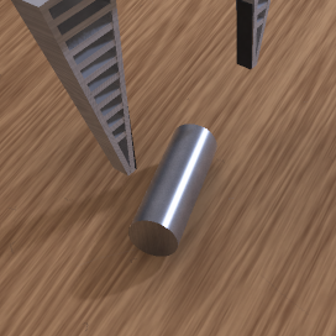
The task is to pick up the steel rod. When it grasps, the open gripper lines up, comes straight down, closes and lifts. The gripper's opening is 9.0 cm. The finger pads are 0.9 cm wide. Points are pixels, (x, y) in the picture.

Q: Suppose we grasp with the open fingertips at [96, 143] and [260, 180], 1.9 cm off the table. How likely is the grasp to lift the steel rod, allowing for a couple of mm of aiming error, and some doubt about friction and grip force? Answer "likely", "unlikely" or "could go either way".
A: could go either way
